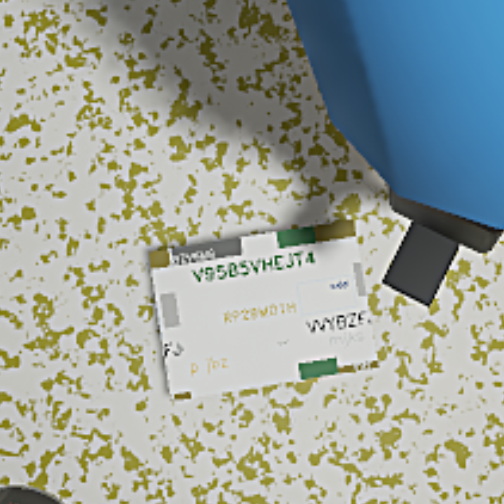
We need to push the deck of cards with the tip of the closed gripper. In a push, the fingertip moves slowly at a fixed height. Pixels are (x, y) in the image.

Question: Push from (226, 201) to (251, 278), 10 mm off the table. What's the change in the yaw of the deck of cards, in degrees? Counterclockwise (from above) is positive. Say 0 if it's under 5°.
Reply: 0

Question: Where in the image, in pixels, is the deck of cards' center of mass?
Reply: (262, 308)

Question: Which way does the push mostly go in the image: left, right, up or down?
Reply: down
